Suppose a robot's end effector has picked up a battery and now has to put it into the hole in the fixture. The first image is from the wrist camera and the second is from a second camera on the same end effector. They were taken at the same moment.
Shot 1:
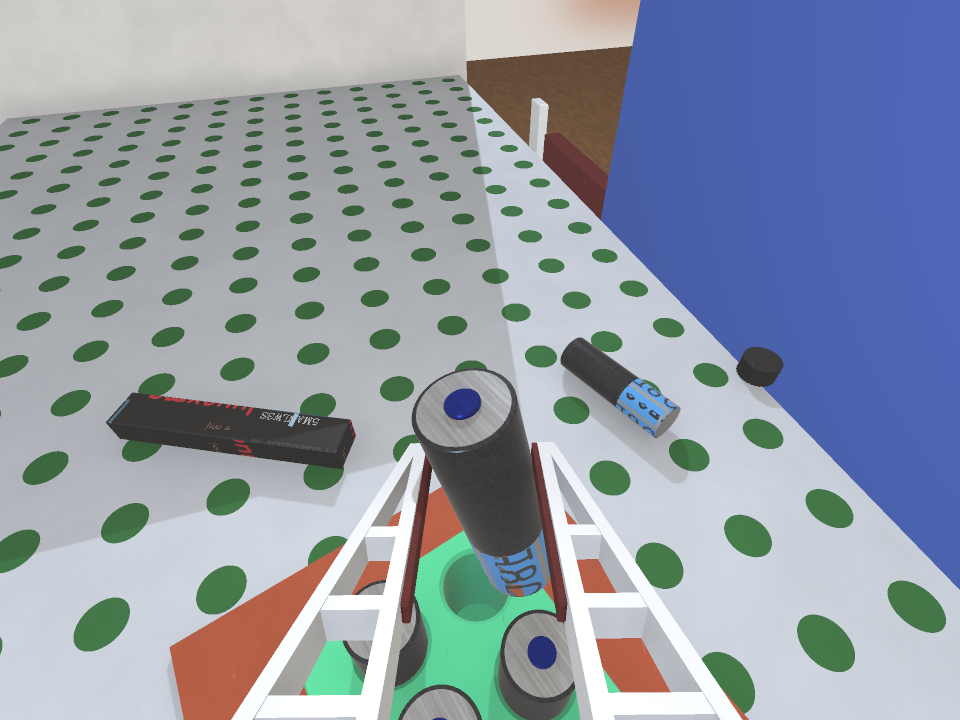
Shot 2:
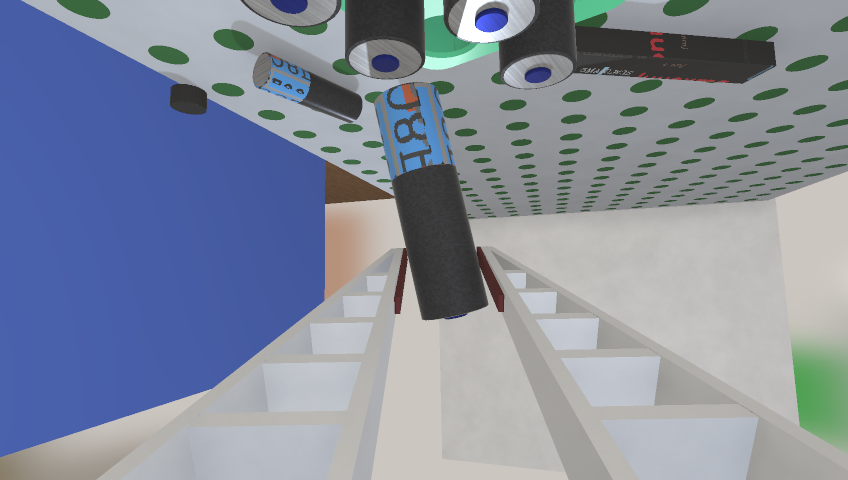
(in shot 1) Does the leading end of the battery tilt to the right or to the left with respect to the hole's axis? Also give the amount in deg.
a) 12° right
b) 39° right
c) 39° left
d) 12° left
a
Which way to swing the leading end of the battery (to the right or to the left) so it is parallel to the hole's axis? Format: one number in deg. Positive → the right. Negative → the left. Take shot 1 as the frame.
-12
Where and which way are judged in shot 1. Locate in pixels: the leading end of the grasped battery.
(519,559)
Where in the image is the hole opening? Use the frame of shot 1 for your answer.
(476,584)
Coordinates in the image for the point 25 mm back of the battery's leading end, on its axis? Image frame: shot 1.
(504,518)
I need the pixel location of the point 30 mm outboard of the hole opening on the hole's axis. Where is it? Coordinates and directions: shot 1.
(474,542)
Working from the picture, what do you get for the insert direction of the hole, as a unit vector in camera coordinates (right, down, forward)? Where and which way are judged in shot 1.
[0.01, 0.71, 0.70]
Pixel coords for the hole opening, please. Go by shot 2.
(444,38)
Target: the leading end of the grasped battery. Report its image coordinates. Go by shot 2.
(405,97)
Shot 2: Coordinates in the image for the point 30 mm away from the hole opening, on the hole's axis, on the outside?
(446,126)
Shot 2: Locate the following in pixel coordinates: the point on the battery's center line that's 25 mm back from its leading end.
(423,172)
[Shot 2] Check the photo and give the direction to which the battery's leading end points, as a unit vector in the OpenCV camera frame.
[-0.22, -0.97, 0.09]
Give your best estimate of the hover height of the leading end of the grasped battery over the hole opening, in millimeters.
20.5
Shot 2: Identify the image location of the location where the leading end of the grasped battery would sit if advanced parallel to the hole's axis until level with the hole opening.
(404,37)
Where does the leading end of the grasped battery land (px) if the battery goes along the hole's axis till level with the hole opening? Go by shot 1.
(516,586)
